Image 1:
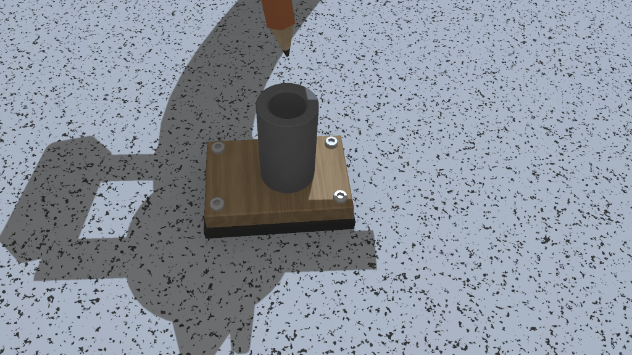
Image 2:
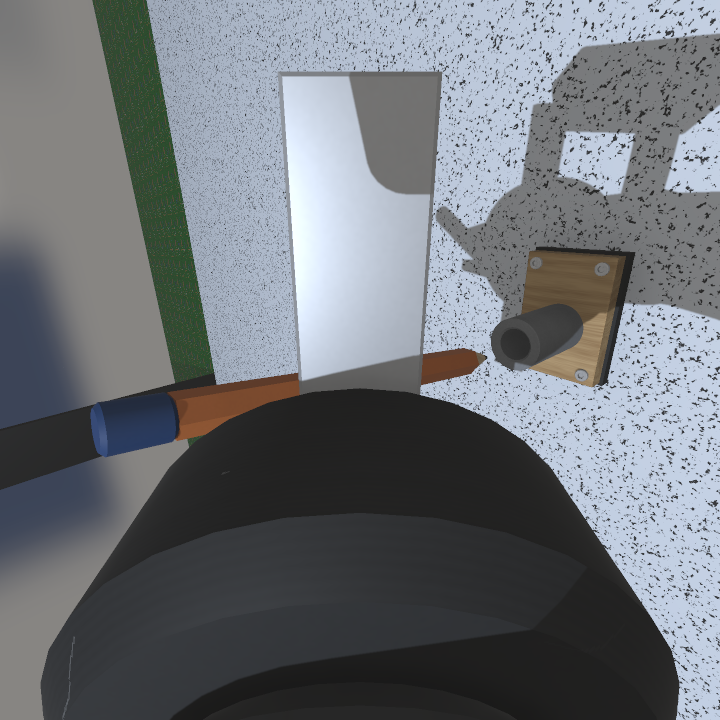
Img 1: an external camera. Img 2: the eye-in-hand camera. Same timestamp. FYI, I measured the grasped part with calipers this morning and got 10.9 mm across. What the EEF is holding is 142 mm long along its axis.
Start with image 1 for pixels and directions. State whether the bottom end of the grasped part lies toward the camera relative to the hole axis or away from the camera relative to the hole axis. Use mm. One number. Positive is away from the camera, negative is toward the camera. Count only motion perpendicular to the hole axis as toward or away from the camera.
0.9

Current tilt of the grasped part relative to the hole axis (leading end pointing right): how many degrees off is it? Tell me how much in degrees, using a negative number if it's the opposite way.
8.8

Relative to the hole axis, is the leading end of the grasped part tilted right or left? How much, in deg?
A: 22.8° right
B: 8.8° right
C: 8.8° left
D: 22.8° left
B
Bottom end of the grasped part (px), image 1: (287, 55)
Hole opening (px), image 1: (287, 103)
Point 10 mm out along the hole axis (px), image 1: (287, 84)
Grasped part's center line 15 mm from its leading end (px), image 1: (280, 19)
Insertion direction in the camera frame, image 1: [-0.04, 0.61, 0.79]
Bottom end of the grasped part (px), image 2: (486, 357)
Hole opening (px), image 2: (513, 344)
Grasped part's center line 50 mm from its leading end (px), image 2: (409, 371)
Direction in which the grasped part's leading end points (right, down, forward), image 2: [0.74, -0.11, 0.66]
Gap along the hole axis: 22.6 mm
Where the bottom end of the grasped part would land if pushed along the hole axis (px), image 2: (515, 345)
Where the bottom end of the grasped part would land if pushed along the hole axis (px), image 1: (287, 101)

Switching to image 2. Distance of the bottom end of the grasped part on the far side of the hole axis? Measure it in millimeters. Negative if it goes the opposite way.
-0.7
